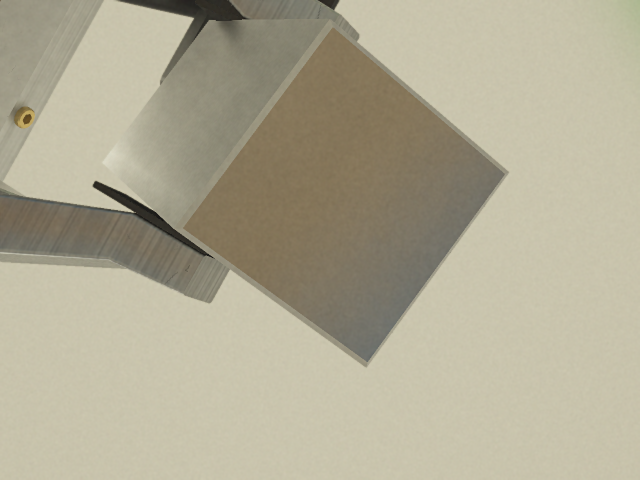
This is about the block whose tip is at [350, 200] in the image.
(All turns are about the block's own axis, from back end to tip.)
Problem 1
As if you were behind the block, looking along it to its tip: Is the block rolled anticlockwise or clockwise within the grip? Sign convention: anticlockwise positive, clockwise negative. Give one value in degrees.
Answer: 8
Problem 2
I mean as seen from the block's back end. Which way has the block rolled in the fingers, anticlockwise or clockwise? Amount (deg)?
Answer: anticlockwise, 8 deg
